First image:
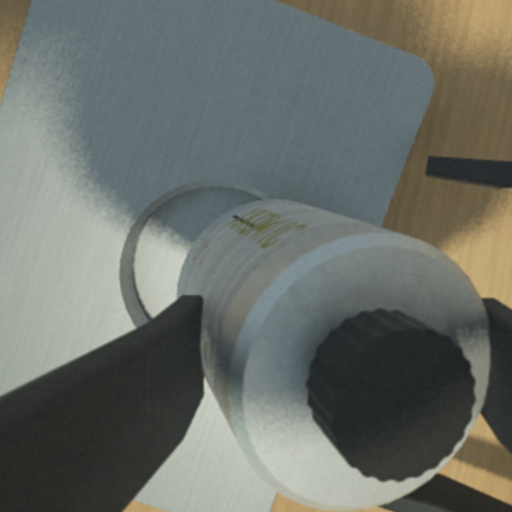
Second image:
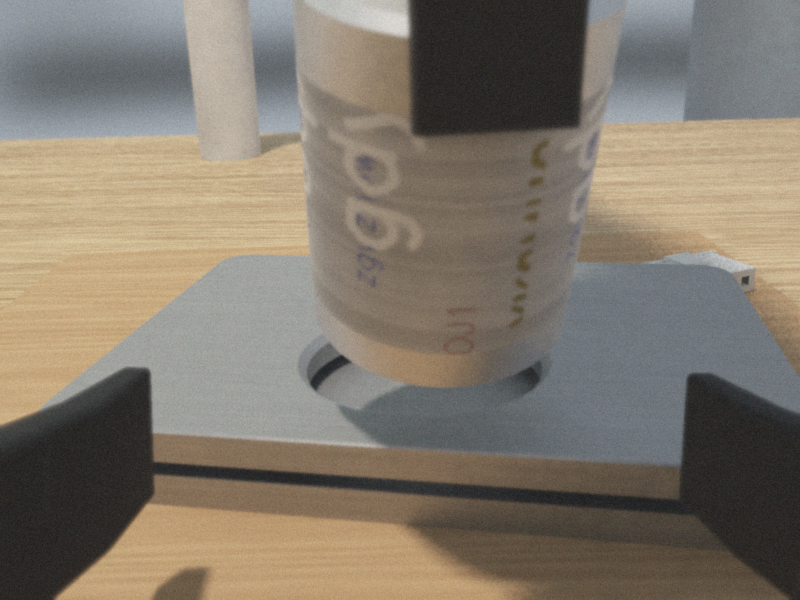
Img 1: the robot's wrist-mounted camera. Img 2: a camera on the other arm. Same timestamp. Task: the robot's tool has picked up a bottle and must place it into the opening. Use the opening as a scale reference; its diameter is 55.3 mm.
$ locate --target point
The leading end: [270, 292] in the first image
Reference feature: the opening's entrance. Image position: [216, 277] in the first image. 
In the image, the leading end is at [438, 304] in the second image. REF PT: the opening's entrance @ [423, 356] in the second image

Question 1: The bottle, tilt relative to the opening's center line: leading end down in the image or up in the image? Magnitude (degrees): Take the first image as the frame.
1.0° up
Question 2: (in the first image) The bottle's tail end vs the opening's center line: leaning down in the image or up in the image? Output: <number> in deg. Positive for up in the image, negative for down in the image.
-1.0
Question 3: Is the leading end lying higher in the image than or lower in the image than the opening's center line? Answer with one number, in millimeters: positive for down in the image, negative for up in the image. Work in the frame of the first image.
0
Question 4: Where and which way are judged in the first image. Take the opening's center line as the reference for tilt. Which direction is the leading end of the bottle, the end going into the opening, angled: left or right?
left
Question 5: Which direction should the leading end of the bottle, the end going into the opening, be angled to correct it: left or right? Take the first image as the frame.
right
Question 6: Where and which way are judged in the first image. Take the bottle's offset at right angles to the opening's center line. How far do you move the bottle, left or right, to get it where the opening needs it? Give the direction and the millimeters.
18 mm left
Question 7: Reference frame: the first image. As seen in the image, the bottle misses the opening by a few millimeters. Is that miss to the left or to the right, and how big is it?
To the right, 18 mm
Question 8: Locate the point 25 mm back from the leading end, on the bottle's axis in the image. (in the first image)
[298, 315]
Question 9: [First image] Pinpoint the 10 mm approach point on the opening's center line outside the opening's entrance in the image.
[211, 284]
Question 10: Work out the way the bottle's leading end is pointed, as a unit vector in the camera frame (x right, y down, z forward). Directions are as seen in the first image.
[-0.34, -0.15, 0.93]
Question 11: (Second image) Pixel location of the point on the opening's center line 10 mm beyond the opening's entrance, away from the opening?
[422, 316]
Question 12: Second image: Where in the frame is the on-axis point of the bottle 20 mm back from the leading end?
[443, 224]
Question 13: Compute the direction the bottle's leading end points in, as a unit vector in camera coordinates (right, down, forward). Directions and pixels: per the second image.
[-0.01, 0.77, 0.64]
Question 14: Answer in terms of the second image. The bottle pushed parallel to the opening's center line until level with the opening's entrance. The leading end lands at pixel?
[439, 389]
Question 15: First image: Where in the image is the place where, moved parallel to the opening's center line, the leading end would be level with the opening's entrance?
[274, 278]
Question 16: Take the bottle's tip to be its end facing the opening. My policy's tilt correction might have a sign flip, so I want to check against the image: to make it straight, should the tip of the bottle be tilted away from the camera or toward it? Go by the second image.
The tip should be tilted toward the camera.
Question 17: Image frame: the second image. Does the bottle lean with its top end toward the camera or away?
toward
